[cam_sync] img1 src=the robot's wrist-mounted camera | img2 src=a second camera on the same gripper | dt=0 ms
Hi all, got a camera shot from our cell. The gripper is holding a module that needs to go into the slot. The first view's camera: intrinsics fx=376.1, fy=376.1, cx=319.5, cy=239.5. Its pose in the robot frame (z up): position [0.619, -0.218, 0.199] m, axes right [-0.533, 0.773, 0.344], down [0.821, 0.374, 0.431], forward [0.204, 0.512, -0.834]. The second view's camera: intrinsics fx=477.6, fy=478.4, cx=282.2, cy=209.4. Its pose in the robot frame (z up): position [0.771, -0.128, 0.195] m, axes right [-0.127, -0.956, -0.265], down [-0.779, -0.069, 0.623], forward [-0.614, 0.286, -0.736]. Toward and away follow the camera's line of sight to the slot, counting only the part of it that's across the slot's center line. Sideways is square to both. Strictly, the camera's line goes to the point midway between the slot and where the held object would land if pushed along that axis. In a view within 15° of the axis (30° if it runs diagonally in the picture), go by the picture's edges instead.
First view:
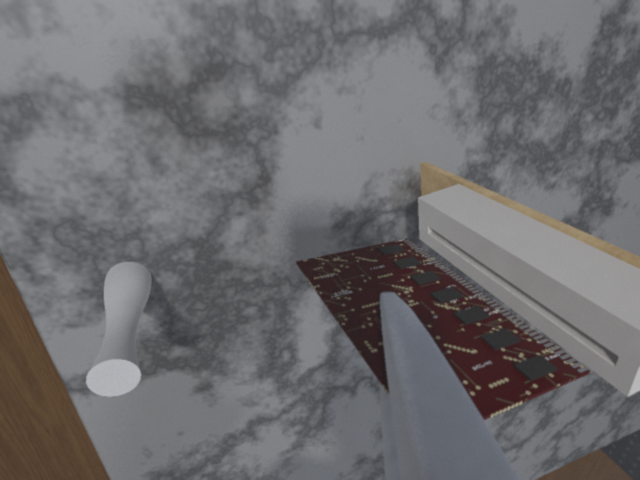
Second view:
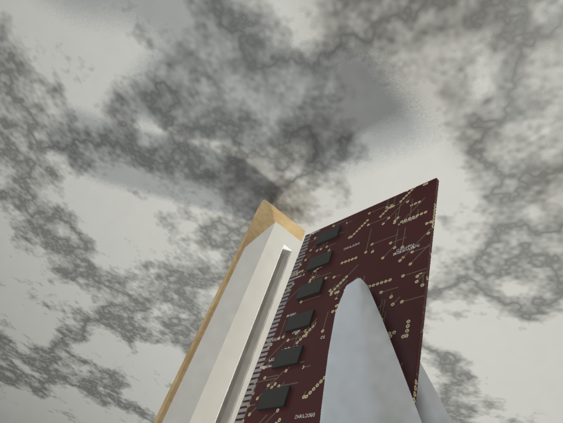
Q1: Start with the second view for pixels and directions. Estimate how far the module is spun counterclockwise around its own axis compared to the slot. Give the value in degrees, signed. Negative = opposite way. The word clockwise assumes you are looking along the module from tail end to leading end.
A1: 0

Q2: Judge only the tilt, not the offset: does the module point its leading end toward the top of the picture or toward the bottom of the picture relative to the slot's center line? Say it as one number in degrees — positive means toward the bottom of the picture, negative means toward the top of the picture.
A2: -10

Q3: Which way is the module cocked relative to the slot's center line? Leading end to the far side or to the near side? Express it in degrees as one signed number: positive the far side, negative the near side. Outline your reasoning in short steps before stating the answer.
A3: If it were straight, the module would be seen about 41° from end-on
It's seen about 45° from end-on
Its tail end leans 45 - 41 = 4° to the far side, so its leading end points to the near side
Final answer: -4
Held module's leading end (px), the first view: [475, 288]
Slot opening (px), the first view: [497, 278]
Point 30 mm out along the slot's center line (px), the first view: [437, 302]
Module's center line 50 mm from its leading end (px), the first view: [371, 318]
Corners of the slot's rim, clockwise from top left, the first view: [428, 227], [615, 355], [613, 364], [428, 233]
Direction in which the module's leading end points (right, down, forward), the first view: [0.92, -0.18, 0.34]
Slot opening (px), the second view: [252, 341]
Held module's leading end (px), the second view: [270, 331]
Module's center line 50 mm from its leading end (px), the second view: [388, 297]
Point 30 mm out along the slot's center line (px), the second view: [302, 312]
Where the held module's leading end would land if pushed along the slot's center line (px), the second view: [252, 342]
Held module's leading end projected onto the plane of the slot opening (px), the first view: [498, 279]
